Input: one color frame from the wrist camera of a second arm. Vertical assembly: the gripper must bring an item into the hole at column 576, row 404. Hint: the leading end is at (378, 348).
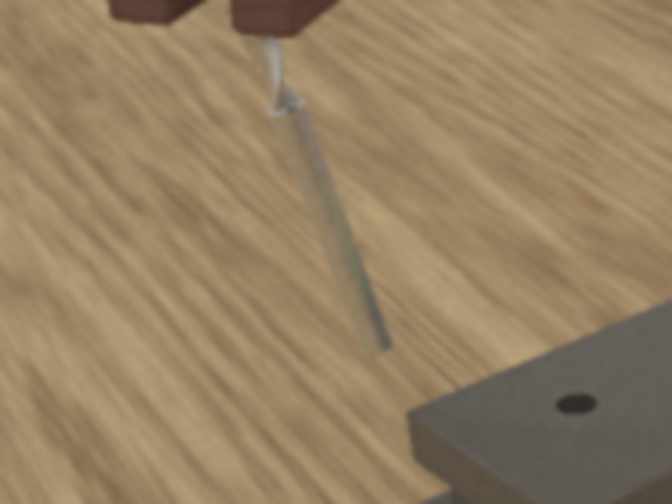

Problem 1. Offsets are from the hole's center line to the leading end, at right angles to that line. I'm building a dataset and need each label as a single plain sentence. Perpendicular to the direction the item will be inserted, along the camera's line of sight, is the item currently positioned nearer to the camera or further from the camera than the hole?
It is positioned further from the camera.
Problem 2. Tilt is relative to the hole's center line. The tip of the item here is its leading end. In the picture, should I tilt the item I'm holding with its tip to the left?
Yes
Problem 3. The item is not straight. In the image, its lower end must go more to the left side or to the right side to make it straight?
left
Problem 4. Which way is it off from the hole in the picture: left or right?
Left
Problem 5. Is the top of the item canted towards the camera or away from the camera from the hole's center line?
towards
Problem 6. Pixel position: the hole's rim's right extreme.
(597, 401)
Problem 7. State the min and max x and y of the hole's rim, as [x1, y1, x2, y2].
[555, 393, 597, 415]
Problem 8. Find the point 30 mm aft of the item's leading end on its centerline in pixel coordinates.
(278, 86)
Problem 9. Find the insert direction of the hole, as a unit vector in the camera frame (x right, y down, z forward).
[0.05, 0.80, 0.60]
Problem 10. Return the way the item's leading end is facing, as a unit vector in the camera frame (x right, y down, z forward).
[0.22, 0.73, 0.64]
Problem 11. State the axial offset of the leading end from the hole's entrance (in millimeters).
6.0 mm
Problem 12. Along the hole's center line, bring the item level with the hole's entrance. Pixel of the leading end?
(386, 397)
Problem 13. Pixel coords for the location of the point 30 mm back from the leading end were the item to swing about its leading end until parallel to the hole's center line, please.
(335, 69)
